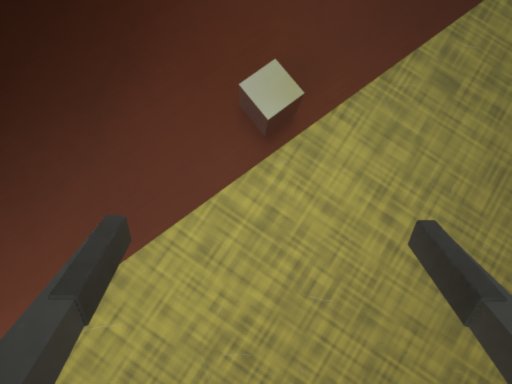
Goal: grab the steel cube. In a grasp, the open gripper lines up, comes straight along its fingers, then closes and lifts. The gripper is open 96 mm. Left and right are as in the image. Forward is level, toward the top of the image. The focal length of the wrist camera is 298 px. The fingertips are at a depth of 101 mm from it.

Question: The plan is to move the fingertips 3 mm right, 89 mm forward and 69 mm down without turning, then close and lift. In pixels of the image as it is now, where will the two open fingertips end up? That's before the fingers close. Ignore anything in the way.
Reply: (187, 86) and (342, 91)

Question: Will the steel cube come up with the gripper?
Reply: Yes

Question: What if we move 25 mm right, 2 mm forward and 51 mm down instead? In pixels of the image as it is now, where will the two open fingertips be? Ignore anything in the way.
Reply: (217, 228) and (402, 231)

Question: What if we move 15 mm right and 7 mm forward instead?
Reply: (175, 207) and (451, 212)
